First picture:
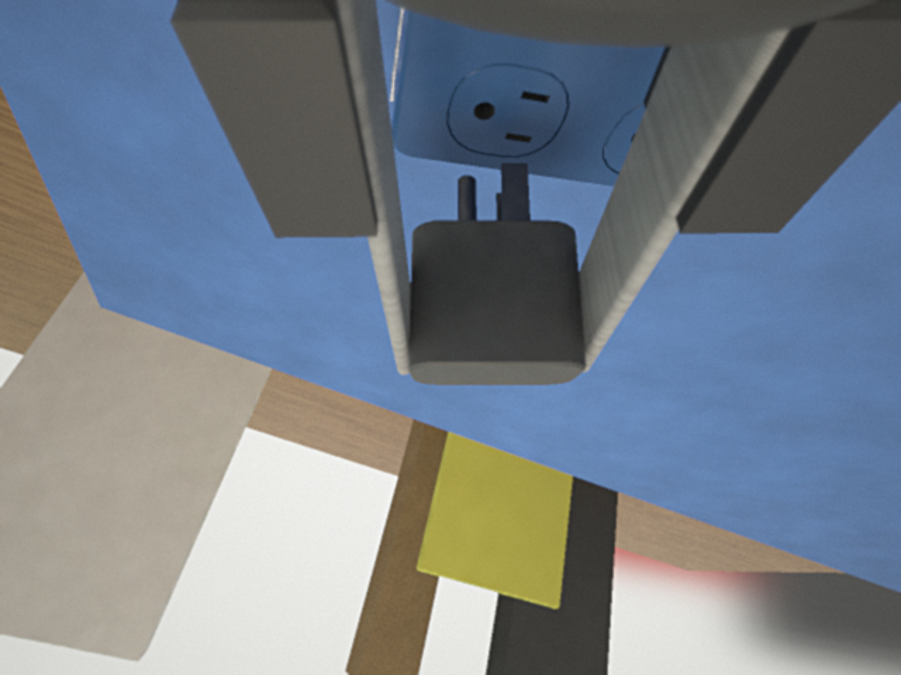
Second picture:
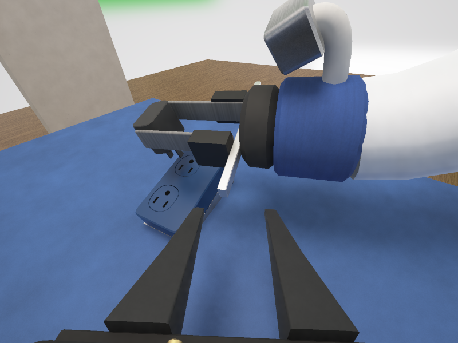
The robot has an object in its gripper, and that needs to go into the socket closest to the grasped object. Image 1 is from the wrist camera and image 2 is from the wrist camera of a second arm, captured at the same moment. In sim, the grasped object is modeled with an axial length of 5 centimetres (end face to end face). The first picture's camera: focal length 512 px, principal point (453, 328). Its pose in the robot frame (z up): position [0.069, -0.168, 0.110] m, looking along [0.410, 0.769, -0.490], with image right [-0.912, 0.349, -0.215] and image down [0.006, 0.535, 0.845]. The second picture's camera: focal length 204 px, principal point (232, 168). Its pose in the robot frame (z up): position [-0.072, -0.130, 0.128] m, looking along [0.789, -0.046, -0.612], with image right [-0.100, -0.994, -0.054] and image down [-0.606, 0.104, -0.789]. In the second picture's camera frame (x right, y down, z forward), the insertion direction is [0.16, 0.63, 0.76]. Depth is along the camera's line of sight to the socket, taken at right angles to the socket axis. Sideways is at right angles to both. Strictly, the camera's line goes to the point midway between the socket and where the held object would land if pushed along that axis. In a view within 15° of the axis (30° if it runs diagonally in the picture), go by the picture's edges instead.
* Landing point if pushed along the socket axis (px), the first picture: (487, 137)
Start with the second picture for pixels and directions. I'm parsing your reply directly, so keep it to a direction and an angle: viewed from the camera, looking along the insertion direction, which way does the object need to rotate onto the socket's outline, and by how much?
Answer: clockwise 12°
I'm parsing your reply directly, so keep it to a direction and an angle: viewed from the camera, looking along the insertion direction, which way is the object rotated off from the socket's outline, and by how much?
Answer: counterclockwise 12°
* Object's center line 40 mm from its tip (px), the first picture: (494, 333)
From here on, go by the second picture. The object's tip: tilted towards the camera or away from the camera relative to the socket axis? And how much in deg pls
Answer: Towards, 8 degrees
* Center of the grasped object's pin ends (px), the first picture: (490, 179)
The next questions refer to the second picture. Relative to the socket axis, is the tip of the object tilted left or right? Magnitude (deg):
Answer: Right, 7 degrees
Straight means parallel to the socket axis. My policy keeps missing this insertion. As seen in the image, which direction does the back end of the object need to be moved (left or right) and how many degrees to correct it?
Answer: Right, 7 degrees
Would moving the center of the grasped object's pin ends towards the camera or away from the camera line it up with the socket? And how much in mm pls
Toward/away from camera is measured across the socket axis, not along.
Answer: Towards, 8.1 mm
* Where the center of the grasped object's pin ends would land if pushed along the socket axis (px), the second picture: (183, 161)
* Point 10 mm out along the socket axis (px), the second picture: (185, 159)
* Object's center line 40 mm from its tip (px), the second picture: (156, 121)
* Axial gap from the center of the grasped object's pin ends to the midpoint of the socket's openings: 14.3 mm
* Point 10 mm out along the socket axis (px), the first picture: (509, 144)
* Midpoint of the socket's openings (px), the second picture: (188, 165)
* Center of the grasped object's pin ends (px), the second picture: (179, 152)
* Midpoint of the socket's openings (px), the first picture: (507, 115)
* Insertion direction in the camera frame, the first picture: [-0.02, -0.89, 0.46]
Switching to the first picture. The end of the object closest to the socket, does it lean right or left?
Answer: It leans right.
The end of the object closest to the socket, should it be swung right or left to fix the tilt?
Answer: It should be swung left.
